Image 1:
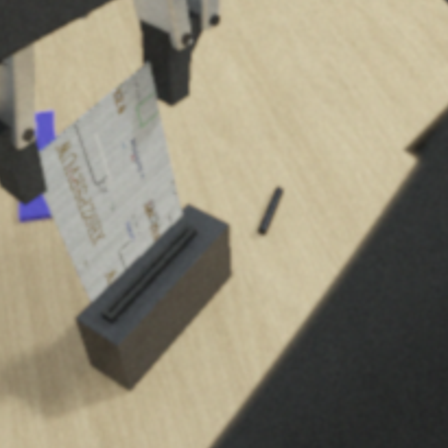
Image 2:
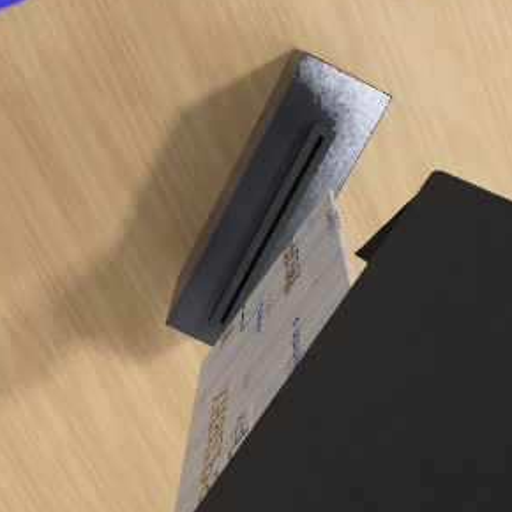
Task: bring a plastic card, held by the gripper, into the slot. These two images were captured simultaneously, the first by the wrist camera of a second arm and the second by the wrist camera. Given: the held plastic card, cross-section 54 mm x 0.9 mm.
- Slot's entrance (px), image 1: (150, 268)
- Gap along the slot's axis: 16.4 mm
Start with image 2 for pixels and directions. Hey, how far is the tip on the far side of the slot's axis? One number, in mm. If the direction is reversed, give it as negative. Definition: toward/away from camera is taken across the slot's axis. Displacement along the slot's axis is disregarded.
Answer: 6.7
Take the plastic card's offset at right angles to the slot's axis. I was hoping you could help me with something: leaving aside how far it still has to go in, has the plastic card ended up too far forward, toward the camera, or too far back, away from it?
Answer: back
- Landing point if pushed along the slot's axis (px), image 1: (142, 281)
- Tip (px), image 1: (137, 256)
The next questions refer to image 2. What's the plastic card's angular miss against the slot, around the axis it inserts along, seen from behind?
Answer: 6 degrees clockwise
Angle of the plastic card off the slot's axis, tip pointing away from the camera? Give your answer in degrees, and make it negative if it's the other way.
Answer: -5
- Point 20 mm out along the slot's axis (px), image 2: (272, 257)
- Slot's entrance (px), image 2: (269, 233)
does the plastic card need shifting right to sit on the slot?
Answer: yes
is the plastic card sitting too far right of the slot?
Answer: no
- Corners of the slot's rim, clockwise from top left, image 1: (186, 229), (188, 230), (112, 311), (109, 309)
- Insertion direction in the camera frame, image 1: [0.03, 0.73, 0.68]
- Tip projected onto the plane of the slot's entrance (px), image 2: (260, 260)
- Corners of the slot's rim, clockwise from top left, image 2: (317, 138), (322, 140), (225, 321), (220, 319)
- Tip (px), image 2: (262, 281)
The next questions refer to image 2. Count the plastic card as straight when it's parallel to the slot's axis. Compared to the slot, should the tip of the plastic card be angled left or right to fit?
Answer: Left.
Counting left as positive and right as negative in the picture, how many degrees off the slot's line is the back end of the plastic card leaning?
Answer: 3°
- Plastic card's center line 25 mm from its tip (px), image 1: (125, 220)
